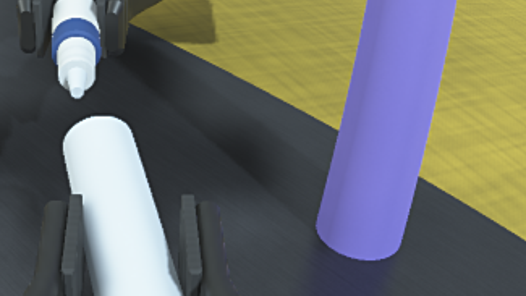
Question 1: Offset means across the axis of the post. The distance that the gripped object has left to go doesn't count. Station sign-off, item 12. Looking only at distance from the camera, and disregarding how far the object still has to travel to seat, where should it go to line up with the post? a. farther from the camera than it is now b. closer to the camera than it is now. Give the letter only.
b
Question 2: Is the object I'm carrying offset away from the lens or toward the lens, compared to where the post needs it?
It's offset away from the lens.
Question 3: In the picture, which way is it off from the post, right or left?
right
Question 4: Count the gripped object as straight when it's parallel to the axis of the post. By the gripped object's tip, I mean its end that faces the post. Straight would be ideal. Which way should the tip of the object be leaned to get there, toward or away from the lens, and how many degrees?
Away from the lens, 6.4°
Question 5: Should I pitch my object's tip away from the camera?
Yes.
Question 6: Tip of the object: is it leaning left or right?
Left.
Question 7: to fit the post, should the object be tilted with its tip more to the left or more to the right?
right
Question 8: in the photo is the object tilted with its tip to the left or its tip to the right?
left
